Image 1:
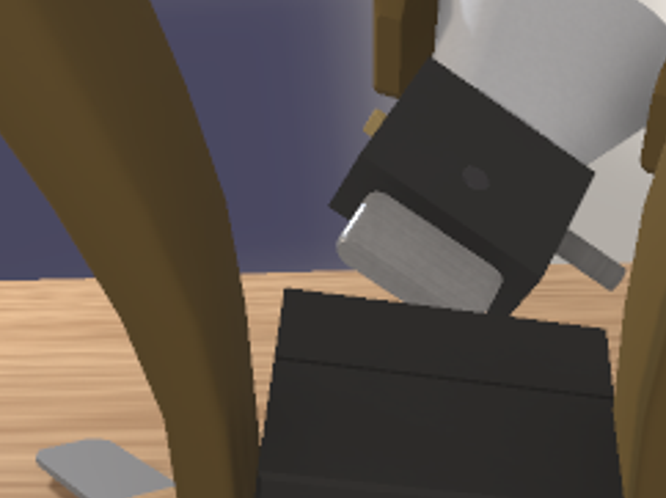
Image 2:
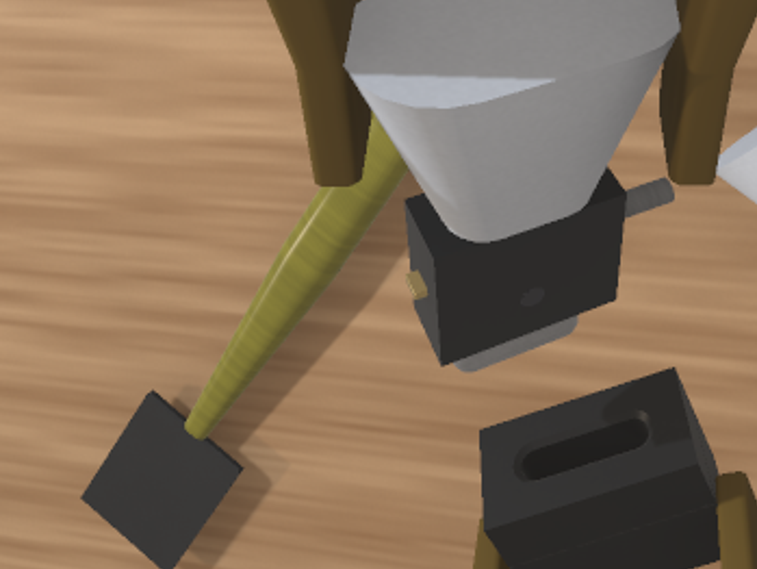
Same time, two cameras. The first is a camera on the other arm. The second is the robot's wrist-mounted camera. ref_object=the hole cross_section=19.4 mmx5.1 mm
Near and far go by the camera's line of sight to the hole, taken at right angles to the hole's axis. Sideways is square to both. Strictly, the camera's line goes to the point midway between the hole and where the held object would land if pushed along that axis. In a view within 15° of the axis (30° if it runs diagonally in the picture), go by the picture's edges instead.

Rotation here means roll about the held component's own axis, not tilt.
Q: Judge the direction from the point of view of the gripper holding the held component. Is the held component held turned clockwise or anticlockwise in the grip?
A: Anticlockwise
